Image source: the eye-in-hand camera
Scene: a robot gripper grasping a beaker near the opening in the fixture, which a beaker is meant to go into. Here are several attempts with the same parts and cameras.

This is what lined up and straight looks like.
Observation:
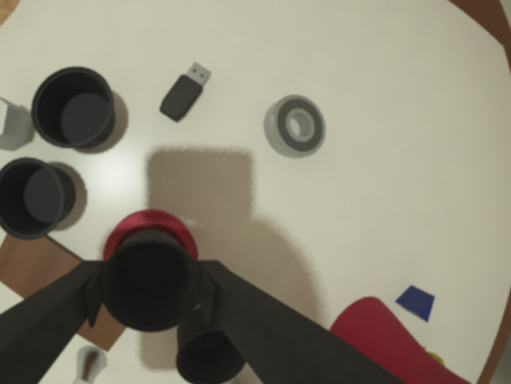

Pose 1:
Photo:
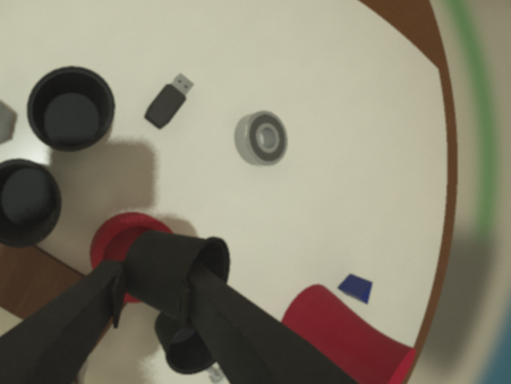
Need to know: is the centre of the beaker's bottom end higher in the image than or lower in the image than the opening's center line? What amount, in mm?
Higher, 4 mm

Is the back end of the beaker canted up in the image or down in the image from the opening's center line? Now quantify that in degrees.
Down, 3 degrees
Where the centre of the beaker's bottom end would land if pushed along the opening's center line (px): (138, 254)

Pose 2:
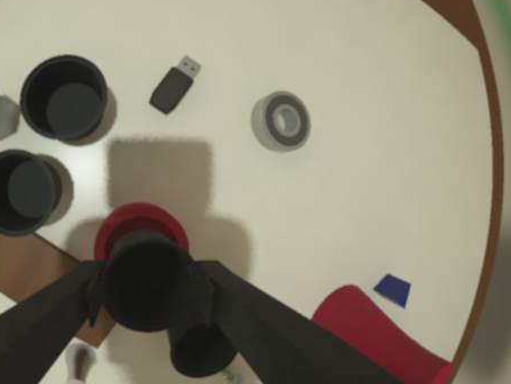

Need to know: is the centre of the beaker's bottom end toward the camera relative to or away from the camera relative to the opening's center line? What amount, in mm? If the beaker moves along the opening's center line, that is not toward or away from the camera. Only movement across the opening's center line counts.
Away, 3 mm

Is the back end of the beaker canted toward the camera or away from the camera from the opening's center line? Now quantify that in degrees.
0 degrees
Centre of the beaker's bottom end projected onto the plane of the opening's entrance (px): (142, 259)
